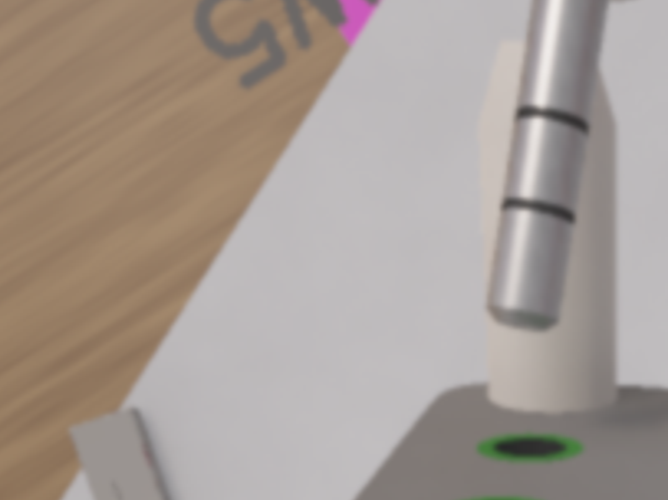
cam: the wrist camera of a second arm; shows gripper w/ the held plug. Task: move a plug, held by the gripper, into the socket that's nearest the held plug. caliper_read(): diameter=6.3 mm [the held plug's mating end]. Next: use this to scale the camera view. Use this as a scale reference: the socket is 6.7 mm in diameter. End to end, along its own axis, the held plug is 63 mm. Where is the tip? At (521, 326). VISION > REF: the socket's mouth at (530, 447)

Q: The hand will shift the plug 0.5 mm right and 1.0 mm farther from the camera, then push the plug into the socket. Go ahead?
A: No. That move goes the wrong way. Swing the plug's rear end 10° left and 18° closer to the camera, pivoting on its tip. Shift the plug 0.5 mm right and 1.0 mm closer to the camera. Then push it straight in.
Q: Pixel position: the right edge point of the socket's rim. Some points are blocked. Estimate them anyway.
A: (568, 447)
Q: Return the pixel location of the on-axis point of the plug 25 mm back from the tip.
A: (566, 29)
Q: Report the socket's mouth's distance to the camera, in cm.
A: 12.0 cm
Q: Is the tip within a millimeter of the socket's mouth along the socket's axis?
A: No
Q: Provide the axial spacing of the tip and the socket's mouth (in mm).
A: 10.4 mm
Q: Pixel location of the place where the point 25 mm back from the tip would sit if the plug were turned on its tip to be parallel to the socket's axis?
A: (512, 3)
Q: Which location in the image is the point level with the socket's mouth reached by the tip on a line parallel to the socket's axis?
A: (524, 444)
